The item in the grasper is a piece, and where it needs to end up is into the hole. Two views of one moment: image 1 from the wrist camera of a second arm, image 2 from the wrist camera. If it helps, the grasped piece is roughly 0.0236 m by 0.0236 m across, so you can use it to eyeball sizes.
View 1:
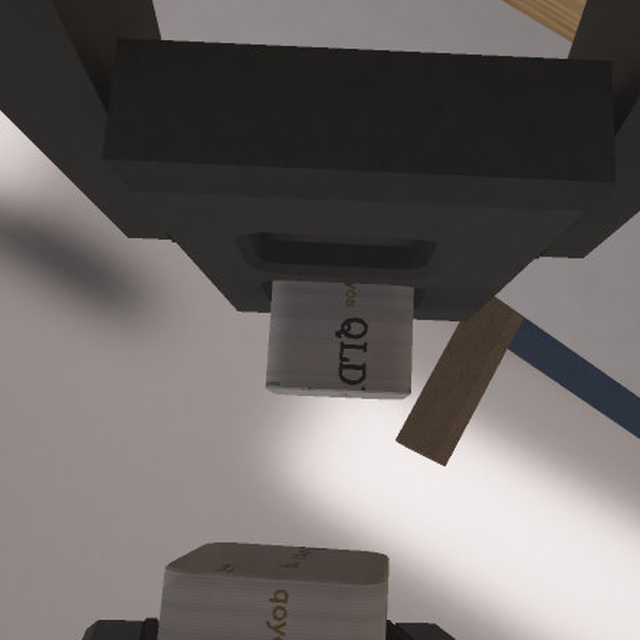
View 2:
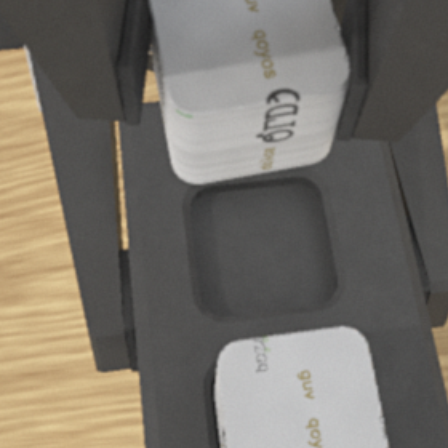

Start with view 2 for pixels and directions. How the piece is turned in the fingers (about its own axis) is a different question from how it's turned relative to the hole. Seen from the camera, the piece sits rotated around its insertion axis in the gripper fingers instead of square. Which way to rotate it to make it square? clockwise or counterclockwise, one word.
clockwise
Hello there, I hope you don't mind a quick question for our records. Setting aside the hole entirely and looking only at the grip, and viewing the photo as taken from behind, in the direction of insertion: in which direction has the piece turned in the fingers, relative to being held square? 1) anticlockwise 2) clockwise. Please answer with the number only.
1
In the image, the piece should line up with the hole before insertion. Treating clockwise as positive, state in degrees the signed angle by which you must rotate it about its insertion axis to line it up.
+4.1°
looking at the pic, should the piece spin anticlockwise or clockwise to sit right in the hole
clockwise
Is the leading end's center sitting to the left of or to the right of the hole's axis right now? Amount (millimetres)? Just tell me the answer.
left, 7 mm
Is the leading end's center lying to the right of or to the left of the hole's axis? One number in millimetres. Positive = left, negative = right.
7
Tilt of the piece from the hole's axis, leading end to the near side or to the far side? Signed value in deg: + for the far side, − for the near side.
0.2
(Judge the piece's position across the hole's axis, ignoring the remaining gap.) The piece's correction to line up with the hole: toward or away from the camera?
Toward
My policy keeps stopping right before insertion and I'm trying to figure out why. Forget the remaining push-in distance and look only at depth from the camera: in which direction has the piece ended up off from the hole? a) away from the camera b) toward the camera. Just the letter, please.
a
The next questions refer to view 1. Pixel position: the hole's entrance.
(342, 258)
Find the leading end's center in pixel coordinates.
(286, 559)
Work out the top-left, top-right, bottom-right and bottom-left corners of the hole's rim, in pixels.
(240, 233), (442, 243), (424, 279), (260, 271)
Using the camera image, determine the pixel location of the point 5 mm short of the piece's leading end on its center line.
(282, 606)
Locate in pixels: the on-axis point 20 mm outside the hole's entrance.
(334, 407)
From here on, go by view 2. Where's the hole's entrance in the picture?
(263, 241)
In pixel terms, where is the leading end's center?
(240, 103)
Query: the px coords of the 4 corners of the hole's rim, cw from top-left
(187, 185), (318, 171), (343, 299), (202, 318)
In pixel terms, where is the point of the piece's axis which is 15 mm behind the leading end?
(244, 51)
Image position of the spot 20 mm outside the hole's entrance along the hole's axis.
(271, 199)
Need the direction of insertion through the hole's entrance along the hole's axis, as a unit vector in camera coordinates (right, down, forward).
[-0.07, 0.48, 0.88]
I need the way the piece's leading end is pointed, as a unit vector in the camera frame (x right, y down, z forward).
[-0.06, 0.48, 0.88]
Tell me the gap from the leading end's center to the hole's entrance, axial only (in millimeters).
38 mm
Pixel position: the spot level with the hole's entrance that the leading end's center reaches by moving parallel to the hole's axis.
(231, 198)
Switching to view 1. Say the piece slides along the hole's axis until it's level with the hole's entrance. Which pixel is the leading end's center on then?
(305, 243)
